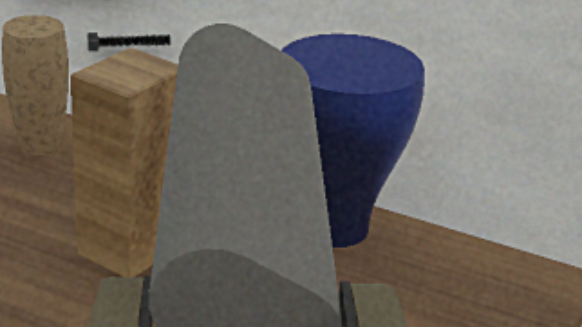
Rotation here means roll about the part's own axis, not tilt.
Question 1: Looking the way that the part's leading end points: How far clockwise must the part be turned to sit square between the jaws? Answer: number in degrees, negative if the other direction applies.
-29
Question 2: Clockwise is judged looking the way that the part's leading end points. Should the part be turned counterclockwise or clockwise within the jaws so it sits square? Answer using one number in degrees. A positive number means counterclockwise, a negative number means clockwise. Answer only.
29
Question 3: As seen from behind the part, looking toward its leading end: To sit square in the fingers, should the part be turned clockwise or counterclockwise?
Counterclockwise
